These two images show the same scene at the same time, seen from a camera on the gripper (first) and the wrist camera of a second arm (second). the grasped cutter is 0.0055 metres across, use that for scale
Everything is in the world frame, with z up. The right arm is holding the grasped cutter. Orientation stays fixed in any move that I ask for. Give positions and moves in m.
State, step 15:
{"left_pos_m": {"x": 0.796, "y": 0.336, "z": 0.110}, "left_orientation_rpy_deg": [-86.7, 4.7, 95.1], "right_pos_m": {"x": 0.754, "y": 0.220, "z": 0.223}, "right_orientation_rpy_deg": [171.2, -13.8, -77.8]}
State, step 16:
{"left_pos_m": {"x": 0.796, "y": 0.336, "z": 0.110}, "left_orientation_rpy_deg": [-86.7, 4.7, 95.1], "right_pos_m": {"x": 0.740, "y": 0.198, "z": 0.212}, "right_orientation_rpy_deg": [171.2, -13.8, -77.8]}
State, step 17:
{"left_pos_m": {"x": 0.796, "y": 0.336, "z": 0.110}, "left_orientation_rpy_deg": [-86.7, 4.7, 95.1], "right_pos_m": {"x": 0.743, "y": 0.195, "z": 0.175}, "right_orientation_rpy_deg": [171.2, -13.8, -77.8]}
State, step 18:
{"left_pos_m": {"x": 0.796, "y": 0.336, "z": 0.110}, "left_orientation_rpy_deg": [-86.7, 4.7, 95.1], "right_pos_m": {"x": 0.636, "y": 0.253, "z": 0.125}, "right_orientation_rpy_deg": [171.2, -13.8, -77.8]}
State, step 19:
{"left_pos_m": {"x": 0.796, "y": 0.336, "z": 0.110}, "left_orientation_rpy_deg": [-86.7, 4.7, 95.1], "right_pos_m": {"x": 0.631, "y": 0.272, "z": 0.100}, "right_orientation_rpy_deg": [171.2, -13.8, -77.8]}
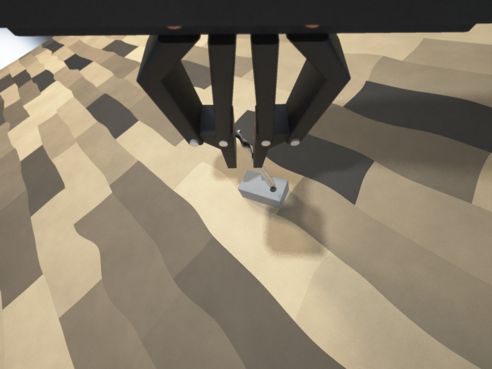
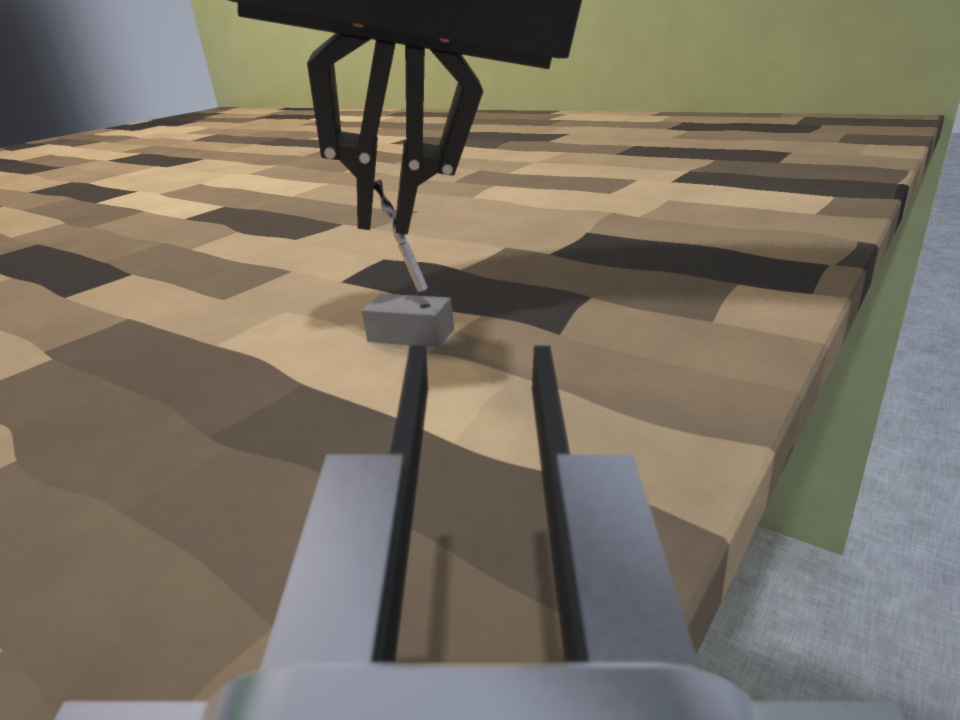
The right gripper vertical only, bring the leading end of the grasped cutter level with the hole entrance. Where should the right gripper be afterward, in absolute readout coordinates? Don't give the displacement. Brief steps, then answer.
Now at {"x": 0.631, "y": 0.272, "z": 0.100}
Move by {"x": 0.000, "y": 0.000, "z": -0.009}
x: 0.631 + 0.000 = 0.631
y: 0.272 + 0.000 = 0.272
z: 0.100 - 0.009 = 0.091
Final answer: {"x": 0.631, "y": 0.272, "z": 0.091}
